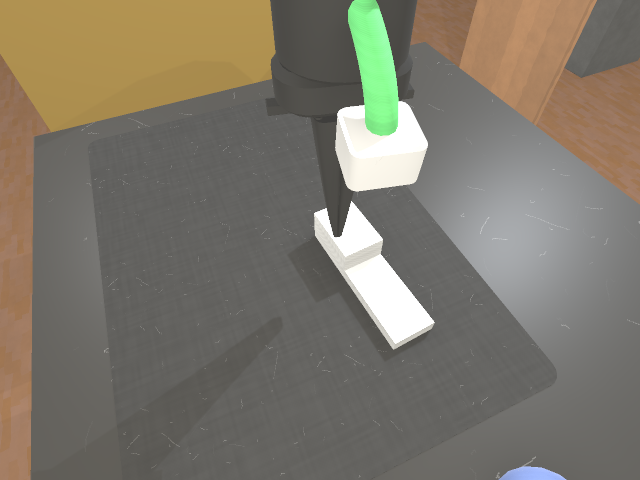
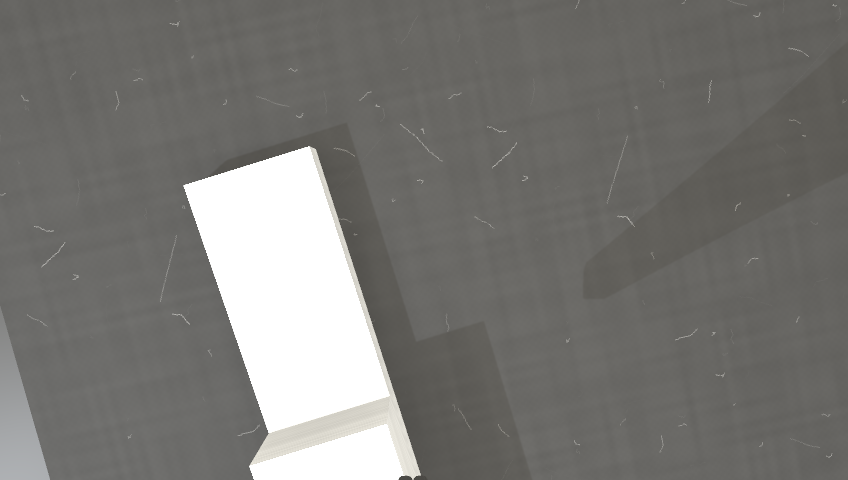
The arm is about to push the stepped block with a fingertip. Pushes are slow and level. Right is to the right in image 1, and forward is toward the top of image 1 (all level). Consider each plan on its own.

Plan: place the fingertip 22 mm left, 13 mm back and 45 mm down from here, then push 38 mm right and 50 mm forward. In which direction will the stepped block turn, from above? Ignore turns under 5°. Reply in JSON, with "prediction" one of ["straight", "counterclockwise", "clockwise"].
{"prediction": "clockwise"}

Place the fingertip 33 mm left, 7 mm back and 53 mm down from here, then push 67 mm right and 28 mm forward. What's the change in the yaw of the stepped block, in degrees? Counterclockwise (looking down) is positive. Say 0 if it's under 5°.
-24

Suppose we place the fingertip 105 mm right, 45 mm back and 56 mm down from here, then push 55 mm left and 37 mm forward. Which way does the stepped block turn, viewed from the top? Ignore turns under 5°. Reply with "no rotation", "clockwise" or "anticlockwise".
clockwise

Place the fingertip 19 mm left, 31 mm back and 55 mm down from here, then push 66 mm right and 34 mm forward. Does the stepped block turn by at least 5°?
Yes.

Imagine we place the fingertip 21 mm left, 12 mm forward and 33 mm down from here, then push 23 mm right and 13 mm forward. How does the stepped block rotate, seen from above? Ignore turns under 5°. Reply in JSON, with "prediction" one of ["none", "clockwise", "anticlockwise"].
{"prediction": "clockwise"}
